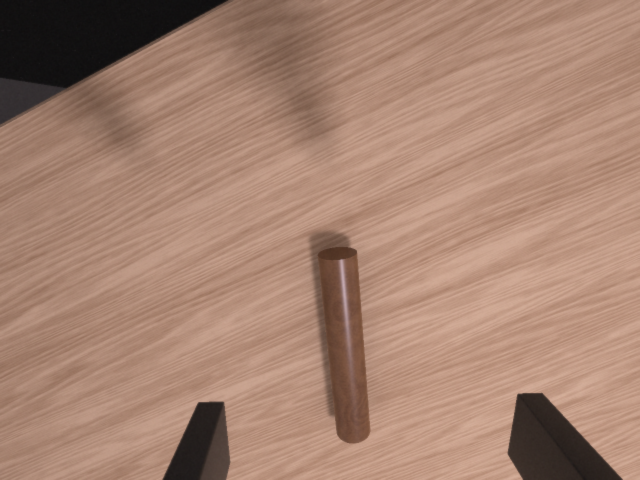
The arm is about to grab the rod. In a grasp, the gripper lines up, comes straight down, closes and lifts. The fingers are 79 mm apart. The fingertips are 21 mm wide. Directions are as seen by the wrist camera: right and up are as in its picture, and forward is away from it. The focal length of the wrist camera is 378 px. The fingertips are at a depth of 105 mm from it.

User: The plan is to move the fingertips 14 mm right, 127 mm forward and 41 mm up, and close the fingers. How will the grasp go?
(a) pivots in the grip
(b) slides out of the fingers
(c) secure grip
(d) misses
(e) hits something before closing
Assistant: c

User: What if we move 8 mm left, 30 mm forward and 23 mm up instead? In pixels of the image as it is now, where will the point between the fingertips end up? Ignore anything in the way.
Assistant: (335, 323)

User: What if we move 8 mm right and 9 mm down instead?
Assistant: (398, 462)

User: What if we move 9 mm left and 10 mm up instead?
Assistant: (340, 393)

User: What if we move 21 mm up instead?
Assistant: (370, 351)

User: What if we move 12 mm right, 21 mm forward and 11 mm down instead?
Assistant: (397, 430)

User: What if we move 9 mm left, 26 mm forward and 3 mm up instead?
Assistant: (334, 381)
